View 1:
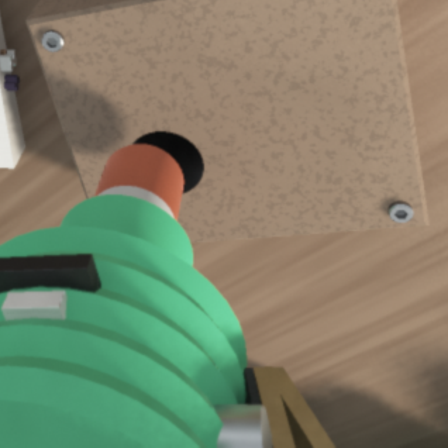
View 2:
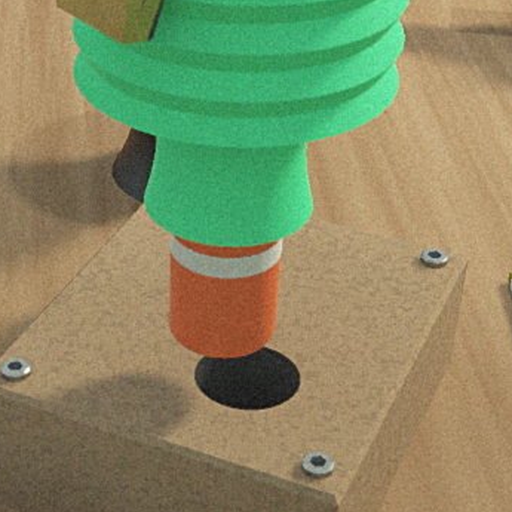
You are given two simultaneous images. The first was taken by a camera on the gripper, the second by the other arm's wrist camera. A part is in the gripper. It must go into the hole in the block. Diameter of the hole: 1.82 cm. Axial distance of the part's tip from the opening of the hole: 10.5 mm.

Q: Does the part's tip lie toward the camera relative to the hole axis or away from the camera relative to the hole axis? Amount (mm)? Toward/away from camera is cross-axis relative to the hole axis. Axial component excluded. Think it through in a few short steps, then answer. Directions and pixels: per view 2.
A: View 2: tip at [221, 327], hole at [247, 376]
View 1: tip at [143, 176], hole at [164, 164]
Let g be the gap along the axis, d the offset away from view 2's camera, and s the offset to the right in view 2
s ≈ -4.8 mm
In view 2 it looks 7.8 mm out along the axis: 0.79 g + 0.62 d + 0.01 s = 7.8
In view 1 it looks 3.7 mm out along the axis: 0.58 g - 0.58 d + 0.57 s = 3.7
Solving: g = 10.4 mm, d = -0.7 mm
Answer: Toward, 0.7 mm

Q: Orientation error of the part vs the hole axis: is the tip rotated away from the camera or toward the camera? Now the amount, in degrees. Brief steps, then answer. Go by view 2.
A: If it were straight, the part would be seen about 54° from end-on
It's seen about 54° from end-on
Its tail end leans 54 - 54 = 0°
Answer: 0°
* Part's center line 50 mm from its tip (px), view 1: [95, 356]
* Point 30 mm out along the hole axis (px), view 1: [145, 250]
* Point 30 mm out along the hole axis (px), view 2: [257, 226]
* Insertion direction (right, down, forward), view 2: [-0.01, 0.82, 0.57]
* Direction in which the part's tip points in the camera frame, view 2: [-0.01, 0.82, 0.57]
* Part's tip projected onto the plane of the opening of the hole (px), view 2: [218, 376]
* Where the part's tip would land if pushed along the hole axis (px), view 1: [150, 150]

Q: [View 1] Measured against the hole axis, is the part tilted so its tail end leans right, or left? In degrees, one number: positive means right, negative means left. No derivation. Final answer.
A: 0
